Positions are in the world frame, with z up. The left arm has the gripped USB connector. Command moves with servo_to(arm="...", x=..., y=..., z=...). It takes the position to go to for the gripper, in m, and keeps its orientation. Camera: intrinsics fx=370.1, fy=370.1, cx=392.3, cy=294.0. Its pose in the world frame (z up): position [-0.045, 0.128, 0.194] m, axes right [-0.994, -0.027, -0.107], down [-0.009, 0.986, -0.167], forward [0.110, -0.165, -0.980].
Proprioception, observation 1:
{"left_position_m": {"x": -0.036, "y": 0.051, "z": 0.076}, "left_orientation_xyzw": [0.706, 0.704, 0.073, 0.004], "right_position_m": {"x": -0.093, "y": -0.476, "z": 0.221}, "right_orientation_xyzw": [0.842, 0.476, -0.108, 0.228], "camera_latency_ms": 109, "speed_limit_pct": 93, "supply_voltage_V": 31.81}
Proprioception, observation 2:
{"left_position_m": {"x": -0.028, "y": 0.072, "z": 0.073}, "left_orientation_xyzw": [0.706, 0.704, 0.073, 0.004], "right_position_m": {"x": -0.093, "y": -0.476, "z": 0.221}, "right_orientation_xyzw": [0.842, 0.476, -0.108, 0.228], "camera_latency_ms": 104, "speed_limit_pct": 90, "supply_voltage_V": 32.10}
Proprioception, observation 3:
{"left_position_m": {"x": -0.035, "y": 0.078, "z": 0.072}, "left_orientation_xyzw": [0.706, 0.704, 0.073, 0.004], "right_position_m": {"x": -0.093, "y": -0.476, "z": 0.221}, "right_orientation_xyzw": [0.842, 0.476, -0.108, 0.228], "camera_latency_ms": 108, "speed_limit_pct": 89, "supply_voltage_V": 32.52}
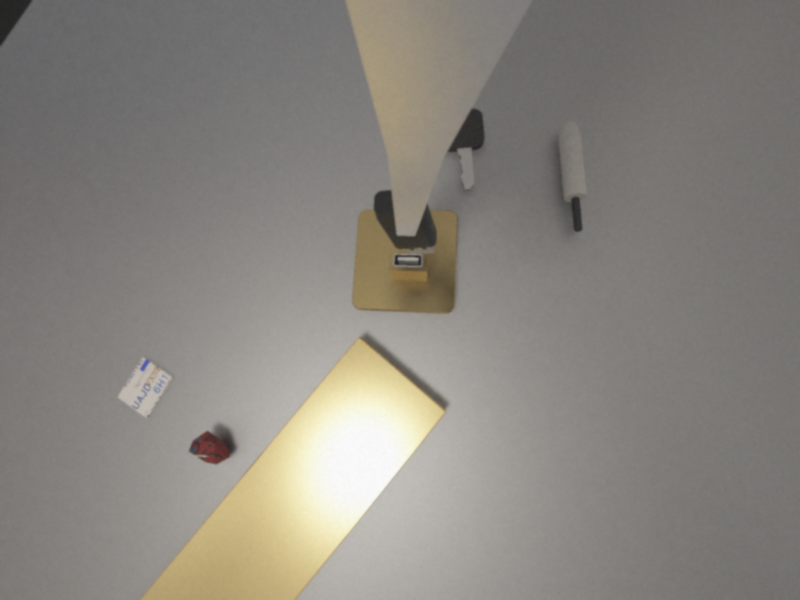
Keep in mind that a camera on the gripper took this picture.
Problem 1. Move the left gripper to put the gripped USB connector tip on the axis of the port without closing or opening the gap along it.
servo_to(arm="left", x=-0.029, y=0.080, z=0.072)
